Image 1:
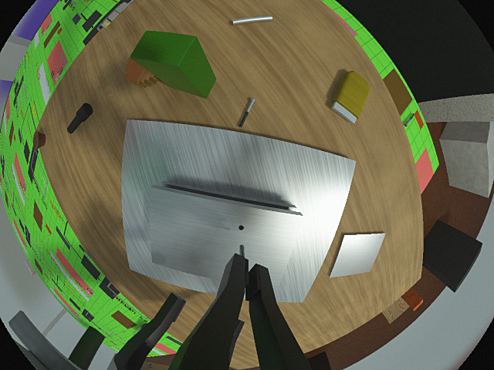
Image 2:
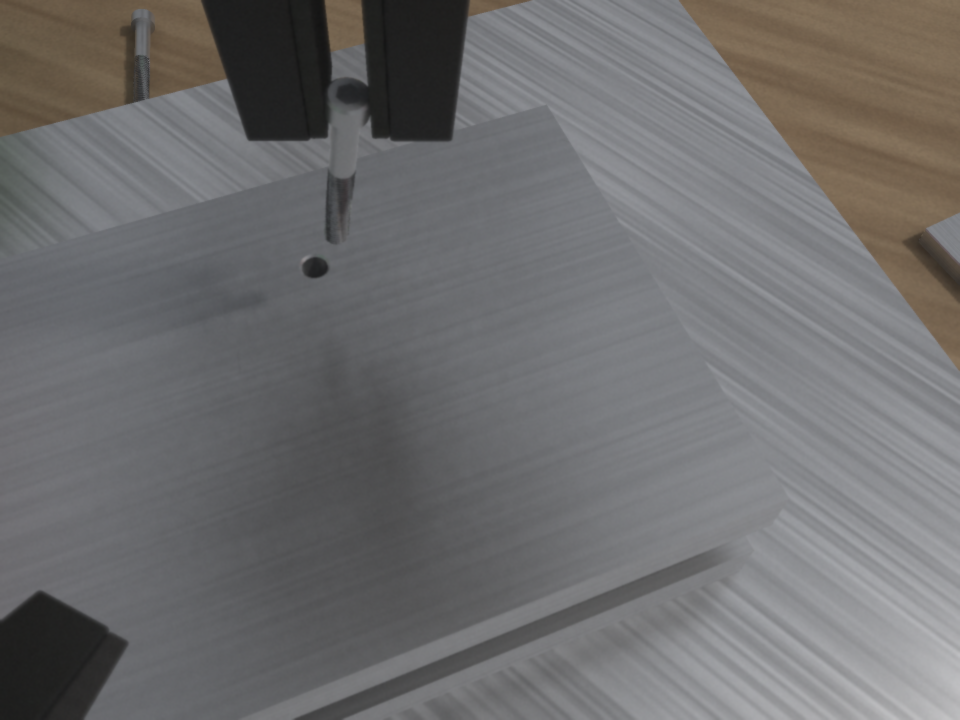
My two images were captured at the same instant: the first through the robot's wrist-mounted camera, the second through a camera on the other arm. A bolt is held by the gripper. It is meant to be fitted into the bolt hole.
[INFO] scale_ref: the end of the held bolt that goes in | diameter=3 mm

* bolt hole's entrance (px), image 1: [241, 227]
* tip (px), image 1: [241, 246]
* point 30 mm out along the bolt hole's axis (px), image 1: [239, 251]
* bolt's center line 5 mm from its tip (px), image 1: [242, 251]
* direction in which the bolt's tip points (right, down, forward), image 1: [-0.05, -0.37, 0.93]
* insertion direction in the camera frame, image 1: [0.00, -0.21, 0.98]
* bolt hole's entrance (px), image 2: [314, 266]
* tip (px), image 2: [336, 235]
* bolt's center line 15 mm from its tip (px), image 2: [342, 162]
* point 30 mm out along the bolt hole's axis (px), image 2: [286, 101]
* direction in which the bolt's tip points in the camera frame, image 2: [-0.17, 0.41, 0.89]
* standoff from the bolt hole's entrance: 13.4 mm
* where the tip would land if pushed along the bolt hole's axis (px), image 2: [344, 299]
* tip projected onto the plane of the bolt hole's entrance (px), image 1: [242, 236]
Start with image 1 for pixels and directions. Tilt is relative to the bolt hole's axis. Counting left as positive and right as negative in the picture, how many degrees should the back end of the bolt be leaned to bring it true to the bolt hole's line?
3°
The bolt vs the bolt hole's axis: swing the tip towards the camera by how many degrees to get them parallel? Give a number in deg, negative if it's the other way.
-10
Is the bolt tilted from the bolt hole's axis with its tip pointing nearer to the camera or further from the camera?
nearer
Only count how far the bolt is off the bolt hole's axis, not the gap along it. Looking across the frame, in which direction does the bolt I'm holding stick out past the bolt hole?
To the right.
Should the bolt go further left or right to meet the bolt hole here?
left
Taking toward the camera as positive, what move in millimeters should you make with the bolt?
6.8 mm
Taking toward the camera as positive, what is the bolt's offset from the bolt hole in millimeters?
-6.8 mm
